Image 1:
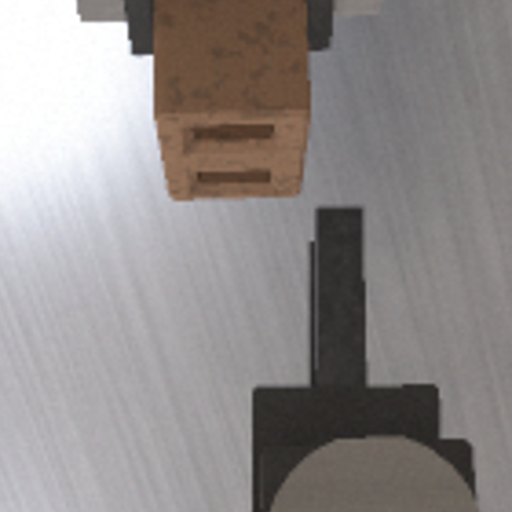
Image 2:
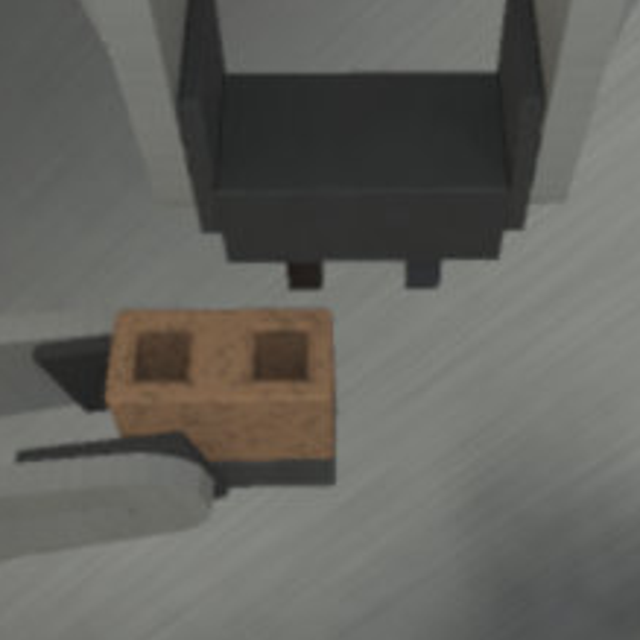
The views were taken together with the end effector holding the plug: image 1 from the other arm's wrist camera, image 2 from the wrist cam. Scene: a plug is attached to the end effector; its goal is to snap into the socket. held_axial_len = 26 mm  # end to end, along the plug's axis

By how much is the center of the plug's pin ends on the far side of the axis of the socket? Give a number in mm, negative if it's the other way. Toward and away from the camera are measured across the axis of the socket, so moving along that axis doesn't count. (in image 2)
+6.2

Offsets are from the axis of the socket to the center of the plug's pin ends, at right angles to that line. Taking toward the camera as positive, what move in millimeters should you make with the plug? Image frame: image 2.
6.2 mm

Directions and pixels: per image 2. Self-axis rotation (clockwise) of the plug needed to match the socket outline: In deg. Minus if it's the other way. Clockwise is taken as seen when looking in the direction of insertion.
0.0

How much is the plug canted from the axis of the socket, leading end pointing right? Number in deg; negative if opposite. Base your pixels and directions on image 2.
+0.4

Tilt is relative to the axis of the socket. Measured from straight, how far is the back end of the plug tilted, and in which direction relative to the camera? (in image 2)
2.0°, toward the camera

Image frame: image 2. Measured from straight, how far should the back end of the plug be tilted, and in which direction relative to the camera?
2.0°, away from the camera
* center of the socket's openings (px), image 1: (234, 162)
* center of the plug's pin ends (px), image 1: (334, 229)
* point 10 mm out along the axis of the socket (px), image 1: (237, 302)
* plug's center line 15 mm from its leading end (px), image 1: (337, 423)
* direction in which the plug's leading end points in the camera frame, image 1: [-0.01, -0.92, 0.40]
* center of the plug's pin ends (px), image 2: (364, 274)
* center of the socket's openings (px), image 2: (221, 352)
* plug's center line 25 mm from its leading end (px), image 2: (362, 135)
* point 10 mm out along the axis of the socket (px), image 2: (211, 302)
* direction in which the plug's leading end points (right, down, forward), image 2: [-0.01, 0.57, 0.82]
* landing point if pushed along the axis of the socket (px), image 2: (364, 283)
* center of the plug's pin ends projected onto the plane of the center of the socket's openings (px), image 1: (333, 206)

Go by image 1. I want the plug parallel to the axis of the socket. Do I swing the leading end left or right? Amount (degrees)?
left, 2.1°

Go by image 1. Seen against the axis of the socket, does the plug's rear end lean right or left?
left
